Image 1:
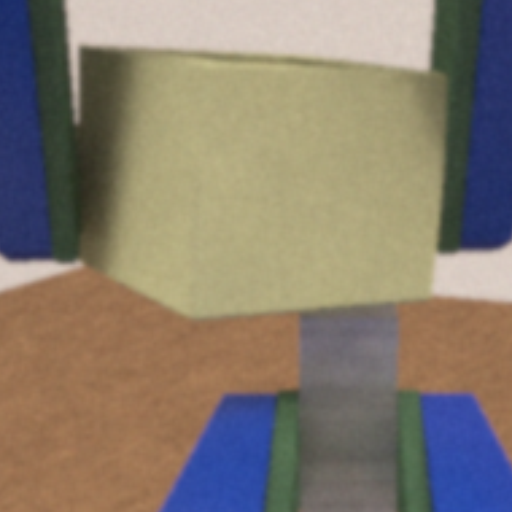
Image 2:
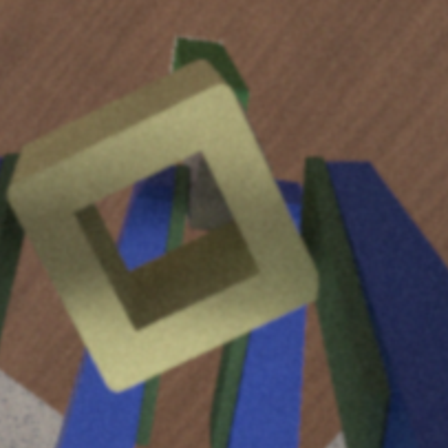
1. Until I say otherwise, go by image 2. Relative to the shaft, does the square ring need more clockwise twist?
Yes.
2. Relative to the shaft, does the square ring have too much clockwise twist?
No.
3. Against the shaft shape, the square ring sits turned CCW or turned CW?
CCW
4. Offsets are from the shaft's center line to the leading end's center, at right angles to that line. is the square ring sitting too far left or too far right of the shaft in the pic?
too far left
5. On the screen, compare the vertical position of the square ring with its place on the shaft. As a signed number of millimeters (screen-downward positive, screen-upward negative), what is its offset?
-1.1 mm
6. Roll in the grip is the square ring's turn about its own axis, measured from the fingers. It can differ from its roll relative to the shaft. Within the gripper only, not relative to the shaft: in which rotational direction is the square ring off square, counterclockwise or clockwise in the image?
Counterclockwise
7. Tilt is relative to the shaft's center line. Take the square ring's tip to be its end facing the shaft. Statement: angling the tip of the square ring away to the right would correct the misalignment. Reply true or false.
true
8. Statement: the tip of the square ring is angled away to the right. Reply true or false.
false
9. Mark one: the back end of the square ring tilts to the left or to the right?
right
